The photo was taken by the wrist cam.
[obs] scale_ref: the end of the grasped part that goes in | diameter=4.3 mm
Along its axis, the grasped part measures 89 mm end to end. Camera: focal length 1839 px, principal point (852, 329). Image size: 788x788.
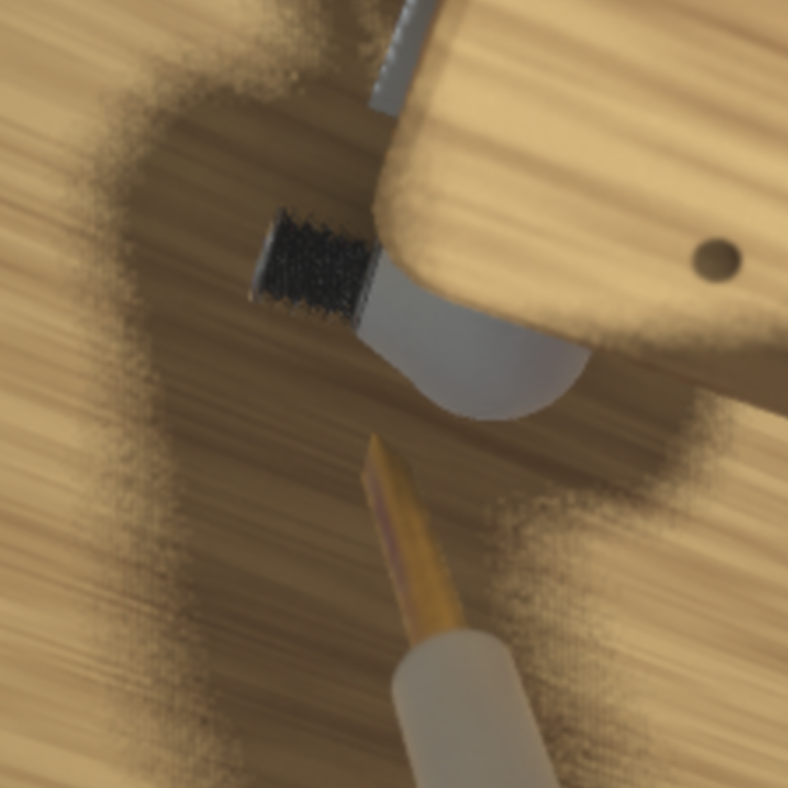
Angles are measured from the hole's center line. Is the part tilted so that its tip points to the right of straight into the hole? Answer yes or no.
no
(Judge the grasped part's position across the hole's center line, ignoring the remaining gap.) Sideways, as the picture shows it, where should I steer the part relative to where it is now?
Further right
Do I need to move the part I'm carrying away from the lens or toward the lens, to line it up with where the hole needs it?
I need to move it toward the lens.
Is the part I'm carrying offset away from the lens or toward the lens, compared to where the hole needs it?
It's offset away from the lens.
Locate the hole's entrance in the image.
(716, 261)
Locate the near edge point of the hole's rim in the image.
(720, 238)
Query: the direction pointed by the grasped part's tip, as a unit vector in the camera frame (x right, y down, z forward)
[-0.37, -0.47, 0.80]
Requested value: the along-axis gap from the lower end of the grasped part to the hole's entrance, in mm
11.5
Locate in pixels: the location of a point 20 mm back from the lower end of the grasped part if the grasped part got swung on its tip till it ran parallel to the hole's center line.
(340, 574)
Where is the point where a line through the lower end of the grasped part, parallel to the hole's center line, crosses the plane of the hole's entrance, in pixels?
(392, 368)
